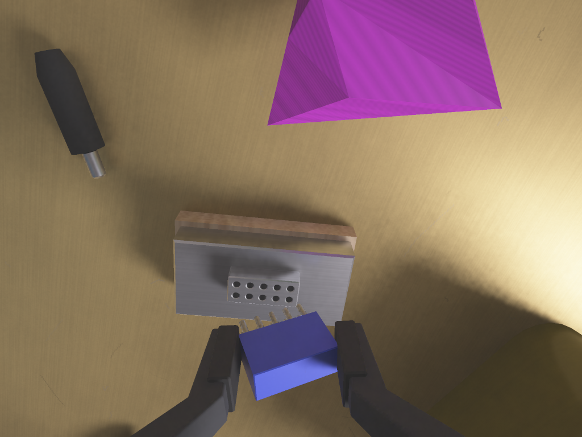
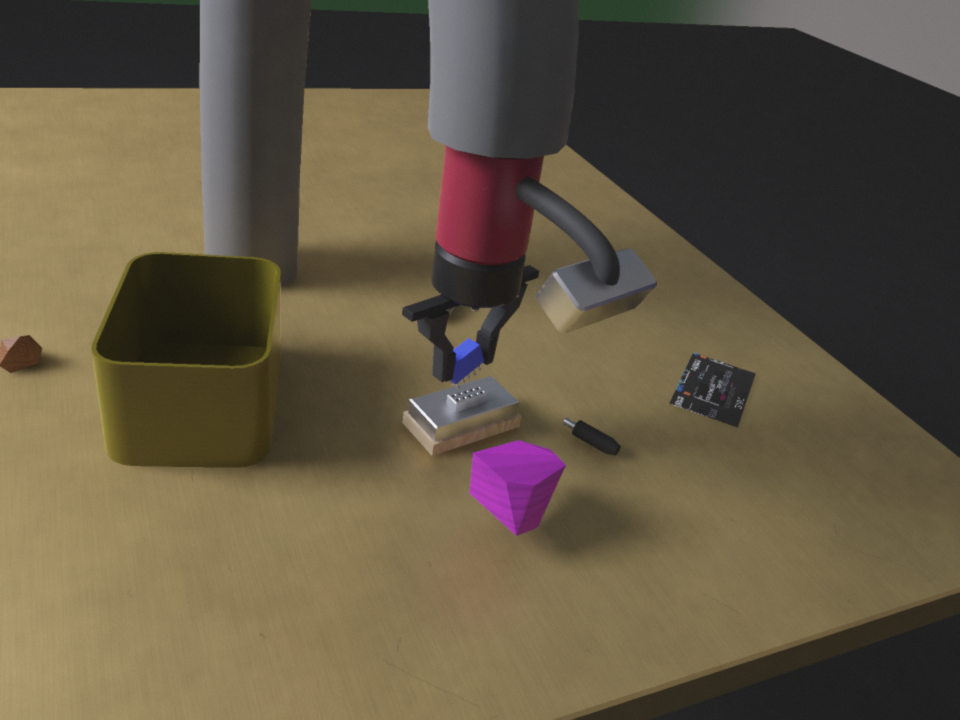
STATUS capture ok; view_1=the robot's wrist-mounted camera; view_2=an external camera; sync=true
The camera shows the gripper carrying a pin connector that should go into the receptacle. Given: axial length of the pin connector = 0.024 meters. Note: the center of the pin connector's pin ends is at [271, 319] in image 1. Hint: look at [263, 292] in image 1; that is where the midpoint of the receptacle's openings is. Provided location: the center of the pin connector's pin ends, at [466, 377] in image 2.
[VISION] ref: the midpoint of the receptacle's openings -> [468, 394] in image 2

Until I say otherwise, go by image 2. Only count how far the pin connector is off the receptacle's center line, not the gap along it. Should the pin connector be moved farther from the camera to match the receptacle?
Yes
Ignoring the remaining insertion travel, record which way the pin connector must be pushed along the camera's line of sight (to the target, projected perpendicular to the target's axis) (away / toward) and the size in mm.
Away, 2.6 mm
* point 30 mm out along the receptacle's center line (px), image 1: [258, 351]
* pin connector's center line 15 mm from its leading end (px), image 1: [287, 351]
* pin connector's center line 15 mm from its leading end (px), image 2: [462, 361]
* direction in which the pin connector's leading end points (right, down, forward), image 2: [0.18, 0.70, 0.69]
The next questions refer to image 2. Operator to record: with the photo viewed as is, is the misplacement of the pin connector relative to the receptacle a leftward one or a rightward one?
Leftward
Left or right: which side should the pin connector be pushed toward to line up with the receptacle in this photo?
right
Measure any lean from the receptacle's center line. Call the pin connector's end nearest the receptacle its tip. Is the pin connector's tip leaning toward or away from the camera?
It's leaning away from the camera.
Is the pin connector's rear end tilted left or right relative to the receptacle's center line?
left
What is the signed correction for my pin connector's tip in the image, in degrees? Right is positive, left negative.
-16.9°
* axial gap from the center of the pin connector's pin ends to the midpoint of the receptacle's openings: 15.5 mm
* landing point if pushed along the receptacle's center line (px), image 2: [464, 395]
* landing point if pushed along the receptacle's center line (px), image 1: [272, 292]
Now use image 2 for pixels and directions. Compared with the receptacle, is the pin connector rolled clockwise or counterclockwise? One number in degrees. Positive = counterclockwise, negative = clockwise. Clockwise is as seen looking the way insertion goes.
8.5
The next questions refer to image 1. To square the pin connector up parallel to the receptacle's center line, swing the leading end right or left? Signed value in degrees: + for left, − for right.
-20.9
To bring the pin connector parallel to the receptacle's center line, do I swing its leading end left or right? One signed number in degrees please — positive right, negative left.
20.9
